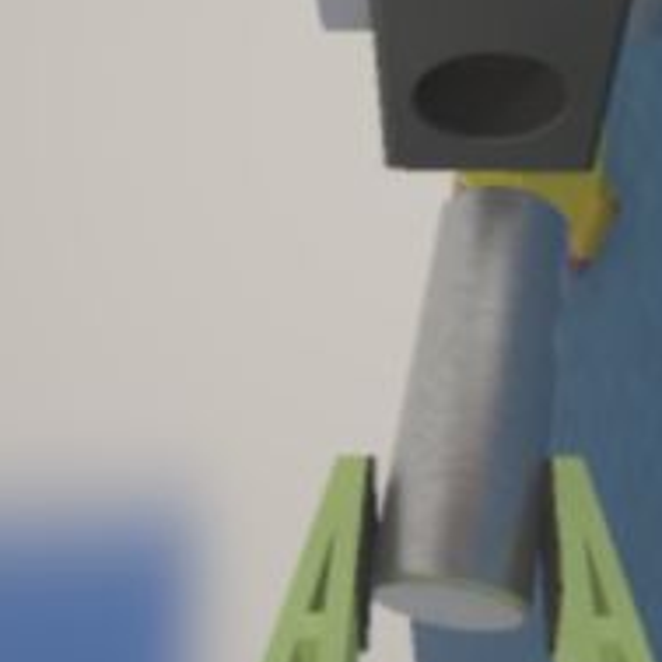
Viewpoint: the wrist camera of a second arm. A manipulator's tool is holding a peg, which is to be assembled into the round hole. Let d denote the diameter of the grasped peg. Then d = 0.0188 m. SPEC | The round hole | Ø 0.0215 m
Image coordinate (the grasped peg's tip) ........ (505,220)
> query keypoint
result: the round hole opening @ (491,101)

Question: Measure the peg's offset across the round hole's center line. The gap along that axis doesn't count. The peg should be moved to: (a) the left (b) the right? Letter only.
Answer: a
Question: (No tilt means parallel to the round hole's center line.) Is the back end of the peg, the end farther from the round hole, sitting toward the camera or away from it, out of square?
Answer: Toward the camera
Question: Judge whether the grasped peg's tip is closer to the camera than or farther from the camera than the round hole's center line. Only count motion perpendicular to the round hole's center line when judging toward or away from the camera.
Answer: farther
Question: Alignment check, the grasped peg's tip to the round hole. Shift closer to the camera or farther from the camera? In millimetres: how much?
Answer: closer, 10.7 mm
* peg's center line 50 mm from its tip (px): (449,595)
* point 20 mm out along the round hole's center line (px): (492,228)
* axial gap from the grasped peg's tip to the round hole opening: 13.1 mm
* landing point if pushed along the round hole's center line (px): (504,141)
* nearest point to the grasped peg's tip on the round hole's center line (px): (492,182)
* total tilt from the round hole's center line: 9 deg
